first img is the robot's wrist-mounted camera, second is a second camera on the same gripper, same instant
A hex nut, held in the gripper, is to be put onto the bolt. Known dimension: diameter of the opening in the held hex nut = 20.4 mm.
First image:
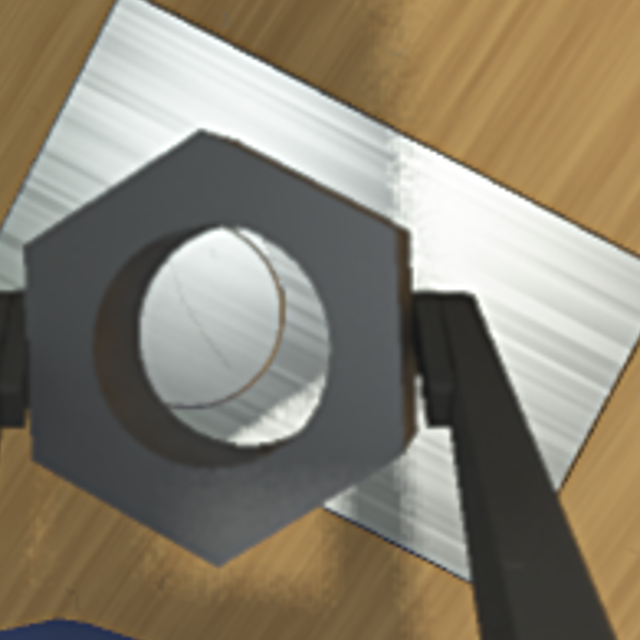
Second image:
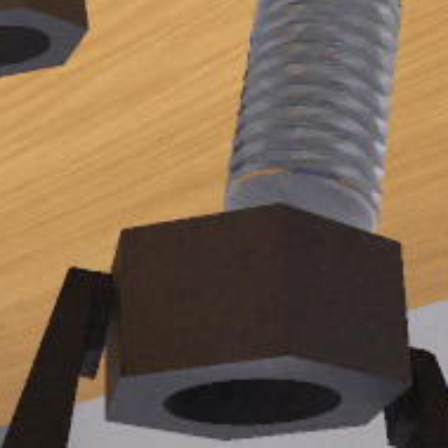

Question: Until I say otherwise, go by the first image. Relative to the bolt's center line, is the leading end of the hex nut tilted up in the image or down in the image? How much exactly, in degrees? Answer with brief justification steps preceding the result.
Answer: Leading end at [245, 335]
10 mm back along its center line: [225, 342]
If it were straight, that would be at [246, 349]
The difference has a component of 6.8 px up in the image
At about 11.3 px/mm, that's 6.8 / 11.3 = 0.6 mm
Its back end leans asin(0.6 / 10) = 3° that way, so its leading end points down in the image
Final answer: Down, 3 deg
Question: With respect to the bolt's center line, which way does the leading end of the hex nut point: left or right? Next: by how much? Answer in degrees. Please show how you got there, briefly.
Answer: Leading end at [245, 335]
10 mm back along its center line: [225, 342]
If it were straight, that would be at [246, 349]
The difference has a component of 21.6 px left
At about 11.31 px/mm, that's 21.6 / 11.31 = 1.9 mm
Its back end leans asin(1.9 / 10) = 11° that way, so its leading end points right
Final answer: Right, 11 deg
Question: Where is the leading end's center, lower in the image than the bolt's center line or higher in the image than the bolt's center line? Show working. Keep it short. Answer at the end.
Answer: Leading end at [245, 335], bolt at [188, 314]
Gap along the axis ≈ 8.4 mm
Pushed straight on, it lands at [244, 324]
Its miss has a component of 10.0 px down in the image
Scale that way ≈ 10.05 px/mm
Offset = 10.0 / 10.05 = 1.0 mm
Final answer: Lower
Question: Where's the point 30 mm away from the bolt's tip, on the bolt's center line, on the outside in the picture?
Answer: [180, 355]
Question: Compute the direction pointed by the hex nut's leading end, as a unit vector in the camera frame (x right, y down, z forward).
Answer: [0.19, 0.00, 0.98]
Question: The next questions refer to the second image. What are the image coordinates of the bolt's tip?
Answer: [299, 217]
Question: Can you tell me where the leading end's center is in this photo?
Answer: [248, 264]
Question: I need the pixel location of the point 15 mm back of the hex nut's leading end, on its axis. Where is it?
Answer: [252, 386]
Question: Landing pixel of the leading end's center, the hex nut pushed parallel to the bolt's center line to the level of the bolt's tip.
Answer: [257, 203]
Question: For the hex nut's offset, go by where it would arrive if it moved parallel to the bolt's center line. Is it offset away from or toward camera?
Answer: Toward
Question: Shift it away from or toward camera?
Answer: Away
